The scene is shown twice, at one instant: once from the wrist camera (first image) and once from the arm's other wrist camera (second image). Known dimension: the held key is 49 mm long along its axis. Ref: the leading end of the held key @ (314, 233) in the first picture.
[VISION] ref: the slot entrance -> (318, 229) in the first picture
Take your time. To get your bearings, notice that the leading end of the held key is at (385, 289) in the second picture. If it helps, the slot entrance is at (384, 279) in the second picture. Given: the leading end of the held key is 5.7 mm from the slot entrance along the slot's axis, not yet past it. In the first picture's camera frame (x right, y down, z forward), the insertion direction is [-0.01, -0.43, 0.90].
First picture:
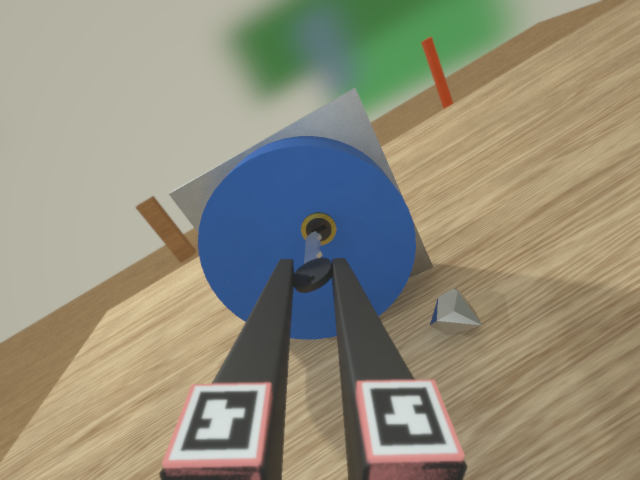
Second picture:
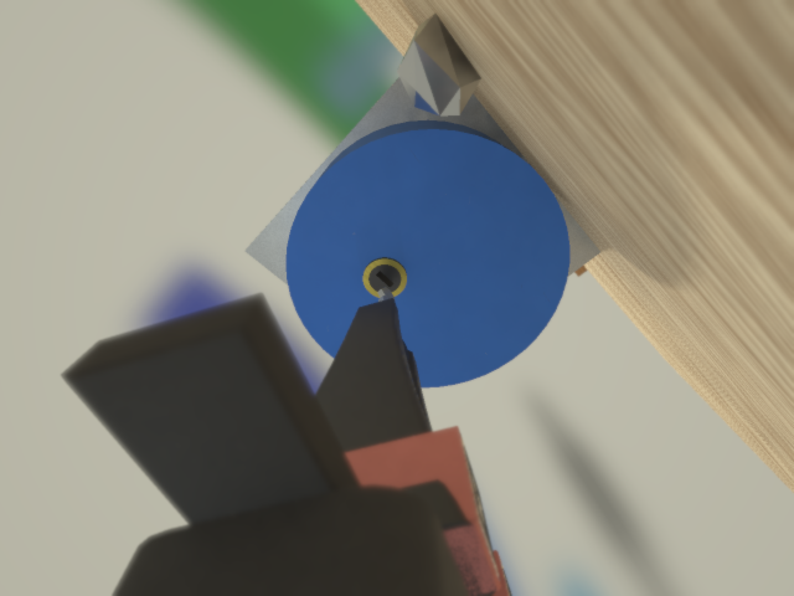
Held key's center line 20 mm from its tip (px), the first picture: (313, 252)
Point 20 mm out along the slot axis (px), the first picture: (318, 246)
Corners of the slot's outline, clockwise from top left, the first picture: (310, 231), (324, 224), (326, 228), (312, 235)
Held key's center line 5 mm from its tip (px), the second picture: (385, 295)
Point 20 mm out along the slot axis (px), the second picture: (383, 301)
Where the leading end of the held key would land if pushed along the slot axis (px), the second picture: (386, 283)
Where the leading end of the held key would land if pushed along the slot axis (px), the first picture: (314, 229)
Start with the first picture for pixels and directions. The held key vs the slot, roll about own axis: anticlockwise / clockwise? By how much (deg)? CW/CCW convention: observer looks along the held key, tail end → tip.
Clockwise, 2°
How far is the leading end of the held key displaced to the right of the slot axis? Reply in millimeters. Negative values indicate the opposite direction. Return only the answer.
-2.4
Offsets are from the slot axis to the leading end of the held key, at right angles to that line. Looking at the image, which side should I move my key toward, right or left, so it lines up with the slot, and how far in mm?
Right, 2.4 mm
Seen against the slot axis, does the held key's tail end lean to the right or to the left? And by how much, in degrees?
Left, 1°
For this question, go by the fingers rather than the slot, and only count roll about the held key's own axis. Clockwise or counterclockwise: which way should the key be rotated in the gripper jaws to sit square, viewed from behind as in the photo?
Clockwise
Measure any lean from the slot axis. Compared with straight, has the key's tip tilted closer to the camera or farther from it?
Closer to the camera.
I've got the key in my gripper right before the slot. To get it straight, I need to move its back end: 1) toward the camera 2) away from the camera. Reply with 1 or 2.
1
